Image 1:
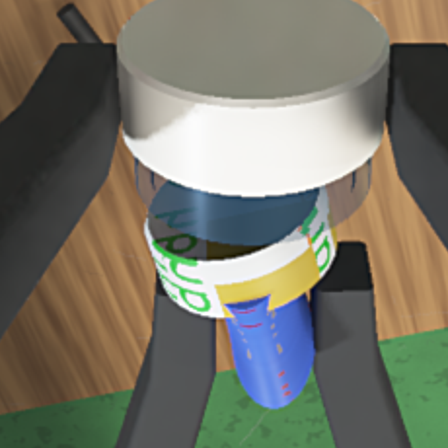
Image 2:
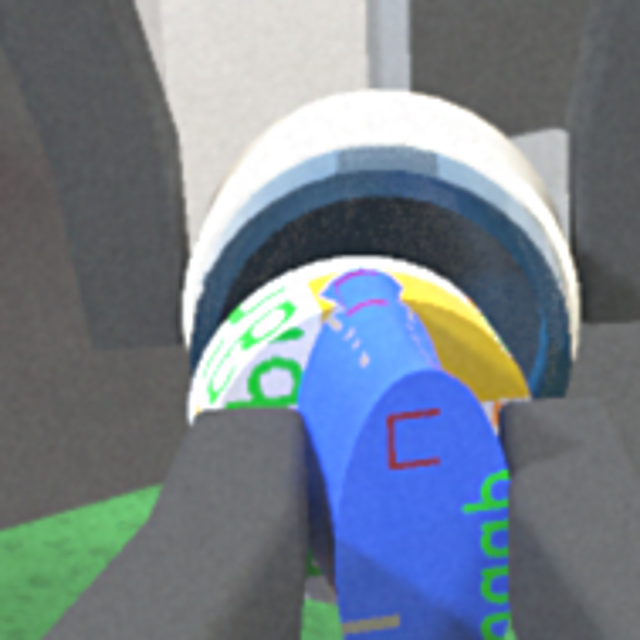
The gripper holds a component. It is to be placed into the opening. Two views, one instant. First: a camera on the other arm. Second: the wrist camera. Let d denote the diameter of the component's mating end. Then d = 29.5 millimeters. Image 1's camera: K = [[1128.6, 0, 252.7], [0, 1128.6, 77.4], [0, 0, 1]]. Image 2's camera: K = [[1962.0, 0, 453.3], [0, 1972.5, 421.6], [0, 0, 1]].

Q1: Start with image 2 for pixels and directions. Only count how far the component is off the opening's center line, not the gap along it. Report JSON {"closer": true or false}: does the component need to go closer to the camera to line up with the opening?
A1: {"closer": true}
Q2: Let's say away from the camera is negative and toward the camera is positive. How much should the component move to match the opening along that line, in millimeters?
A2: +2.3 mm
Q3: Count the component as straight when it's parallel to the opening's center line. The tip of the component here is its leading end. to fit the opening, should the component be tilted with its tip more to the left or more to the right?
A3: right
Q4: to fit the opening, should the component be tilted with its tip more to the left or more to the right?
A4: right
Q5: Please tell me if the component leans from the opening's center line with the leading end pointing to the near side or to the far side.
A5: near side
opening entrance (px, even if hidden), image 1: (253, 172)
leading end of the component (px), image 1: (232, 200)
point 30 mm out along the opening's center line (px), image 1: (253, 322)
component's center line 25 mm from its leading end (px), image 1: (267, 312)
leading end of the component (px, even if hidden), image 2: (347, 404)
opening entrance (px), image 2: (381, 356)
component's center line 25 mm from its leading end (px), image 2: (411, 532)
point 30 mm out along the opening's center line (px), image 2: (380, 491)
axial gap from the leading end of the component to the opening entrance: 6.6 mm
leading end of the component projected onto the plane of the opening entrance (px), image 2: (348, 378)
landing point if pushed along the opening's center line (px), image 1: (232, 165)
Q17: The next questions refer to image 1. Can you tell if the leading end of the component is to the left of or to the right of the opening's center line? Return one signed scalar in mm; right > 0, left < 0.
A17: -3.2
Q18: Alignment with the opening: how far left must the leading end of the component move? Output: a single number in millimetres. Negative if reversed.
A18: -3.2
